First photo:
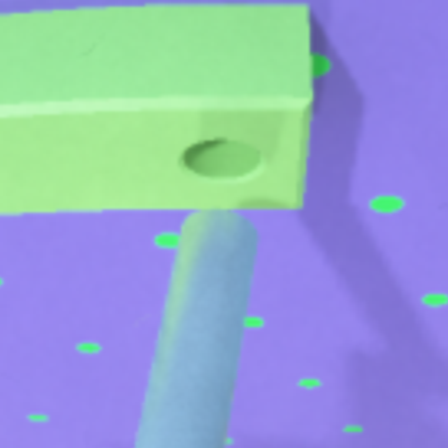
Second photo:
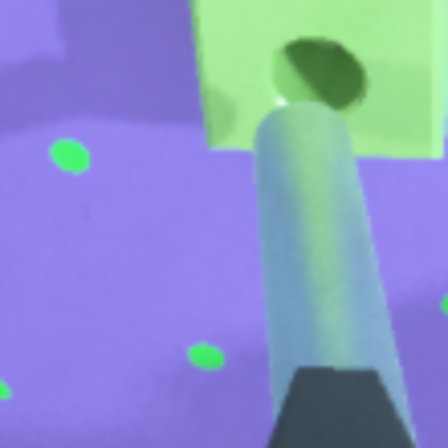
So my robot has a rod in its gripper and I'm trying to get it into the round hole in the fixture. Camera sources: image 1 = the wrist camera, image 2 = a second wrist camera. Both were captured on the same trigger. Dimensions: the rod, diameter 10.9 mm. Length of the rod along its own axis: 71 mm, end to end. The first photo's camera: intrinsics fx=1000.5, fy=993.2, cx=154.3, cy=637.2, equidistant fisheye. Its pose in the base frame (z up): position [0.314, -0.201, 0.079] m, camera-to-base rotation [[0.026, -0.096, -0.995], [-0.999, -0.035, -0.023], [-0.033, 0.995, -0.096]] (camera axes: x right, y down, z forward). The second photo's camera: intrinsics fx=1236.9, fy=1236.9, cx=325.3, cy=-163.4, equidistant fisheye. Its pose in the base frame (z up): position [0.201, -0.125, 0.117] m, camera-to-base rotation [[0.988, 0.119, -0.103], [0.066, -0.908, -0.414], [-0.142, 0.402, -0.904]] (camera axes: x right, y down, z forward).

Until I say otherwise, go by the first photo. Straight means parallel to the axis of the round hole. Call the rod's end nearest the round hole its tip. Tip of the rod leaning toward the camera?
No

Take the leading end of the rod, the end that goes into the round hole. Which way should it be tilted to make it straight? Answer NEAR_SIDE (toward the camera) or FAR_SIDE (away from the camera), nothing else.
NEAR_SIDE

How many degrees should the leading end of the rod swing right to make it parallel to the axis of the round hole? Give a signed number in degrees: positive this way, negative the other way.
-7.1

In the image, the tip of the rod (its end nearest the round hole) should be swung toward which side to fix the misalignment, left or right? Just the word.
left
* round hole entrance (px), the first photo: (221, 163)
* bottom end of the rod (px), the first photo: (221, 227)
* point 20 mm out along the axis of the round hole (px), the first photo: (220, 281)
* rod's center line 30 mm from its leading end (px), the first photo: (189, 399)
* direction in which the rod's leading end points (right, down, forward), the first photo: [0.17, -0.93, 0.31]
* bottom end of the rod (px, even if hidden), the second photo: (301, 136)
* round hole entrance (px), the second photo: (315, 80)
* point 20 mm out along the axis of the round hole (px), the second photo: (287, 186)
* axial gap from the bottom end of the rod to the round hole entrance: 11.1 mm
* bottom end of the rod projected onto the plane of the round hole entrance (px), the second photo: (315, 80)
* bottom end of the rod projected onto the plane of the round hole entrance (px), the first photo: (221, 163)

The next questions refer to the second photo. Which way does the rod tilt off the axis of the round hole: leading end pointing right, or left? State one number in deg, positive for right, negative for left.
-11.3

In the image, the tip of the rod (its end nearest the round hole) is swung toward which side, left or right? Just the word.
left
